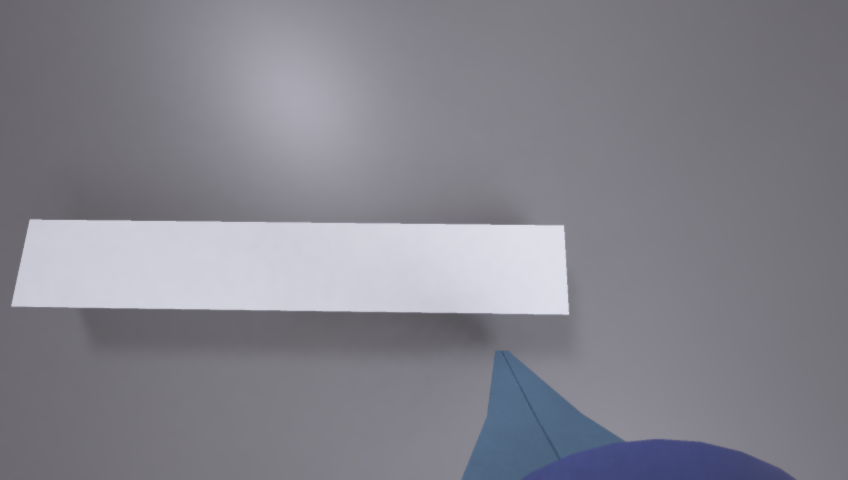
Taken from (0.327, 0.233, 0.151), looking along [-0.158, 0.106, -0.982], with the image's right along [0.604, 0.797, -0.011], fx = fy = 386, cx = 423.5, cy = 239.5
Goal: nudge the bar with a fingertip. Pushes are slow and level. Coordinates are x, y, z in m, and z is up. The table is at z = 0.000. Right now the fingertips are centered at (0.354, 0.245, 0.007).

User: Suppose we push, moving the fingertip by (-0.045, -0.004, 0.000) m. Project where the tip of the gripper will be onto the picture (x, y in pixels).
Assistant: (416, 263)

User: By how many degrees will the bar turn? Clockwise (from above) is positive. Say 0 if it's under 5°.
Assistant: -11
